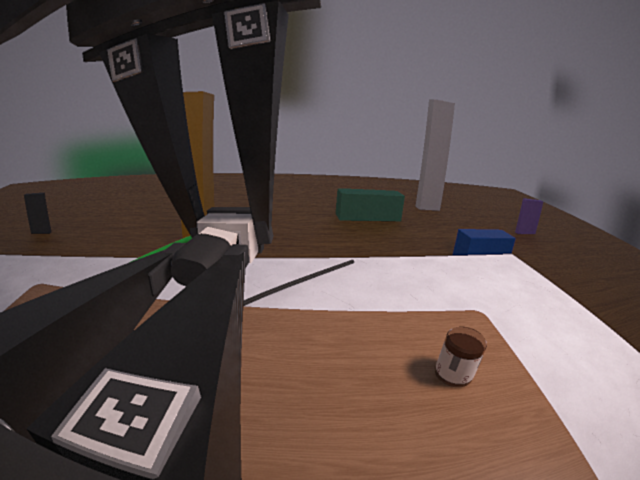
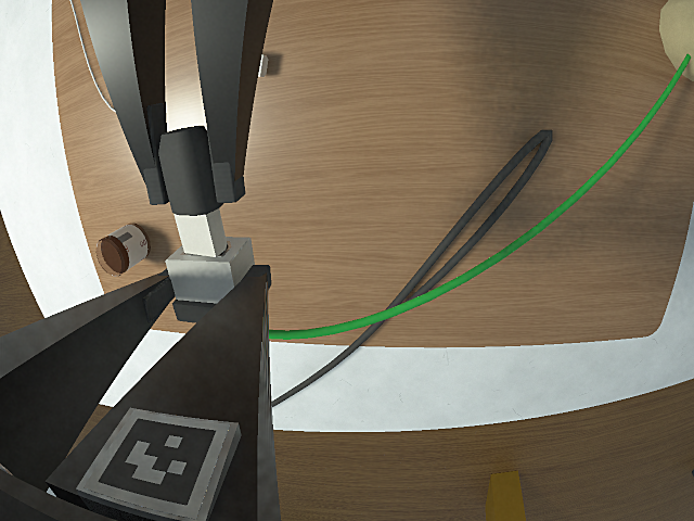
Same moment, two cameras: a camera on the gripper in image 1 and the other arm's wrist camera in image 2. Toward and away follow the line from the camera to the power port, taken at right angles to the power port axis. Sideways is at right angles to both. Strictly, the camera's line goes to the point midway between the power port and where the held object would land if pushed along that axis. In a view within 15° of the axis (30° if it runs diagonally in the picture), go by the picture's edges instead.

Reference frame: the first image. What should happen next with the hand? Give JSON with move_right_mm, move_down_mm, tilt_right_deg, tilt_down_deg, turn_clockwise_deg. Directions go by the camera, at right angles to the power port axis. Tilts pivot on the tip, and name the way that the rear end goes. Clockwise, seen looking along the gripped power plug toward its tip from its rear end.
{"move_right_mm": 1.0, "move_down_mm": 2.1, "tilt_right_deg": -2, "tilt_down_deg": 2, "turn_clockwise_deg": -13}
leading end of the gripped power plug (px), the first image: (221, 239)
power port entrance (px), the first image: (223, 243)
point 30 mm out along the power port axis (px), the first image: (202, 266)
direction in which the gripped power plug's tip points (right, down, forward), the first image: [-0.01, -0.29, 0.96]
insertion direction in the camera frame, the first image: [0.03, -0.32, 0.95]
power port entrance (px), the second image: (208, 248)
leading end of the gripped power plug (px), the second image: (208, 249)
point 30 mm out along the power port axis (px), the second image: (195, 171)
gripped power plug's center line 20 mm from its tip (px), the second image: (196, 198)
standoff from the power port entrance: 0.6 mm
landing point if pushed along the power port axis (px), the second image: (208, 250)
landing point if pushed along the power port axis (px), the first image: (221, 239)
